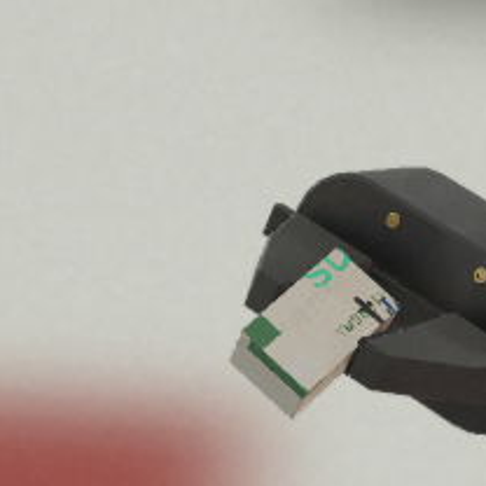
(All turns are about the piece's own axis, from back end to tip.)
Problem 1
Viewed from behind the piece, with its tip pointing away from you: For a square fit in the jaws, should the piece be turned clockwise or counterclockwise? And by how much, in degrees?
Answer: 15° clockwise
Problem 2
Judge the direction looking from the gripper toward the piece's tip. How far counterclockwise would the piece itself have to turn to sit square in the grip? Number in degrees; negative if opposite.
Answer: -15
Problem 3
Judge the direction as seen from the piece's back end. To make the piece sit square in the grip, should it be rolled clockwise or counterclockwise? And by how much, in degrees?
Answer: 15° clockwise
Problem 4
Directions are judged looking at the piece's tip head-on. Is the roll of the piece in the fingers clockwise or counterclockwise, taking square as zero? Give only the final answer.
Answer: Clockwise
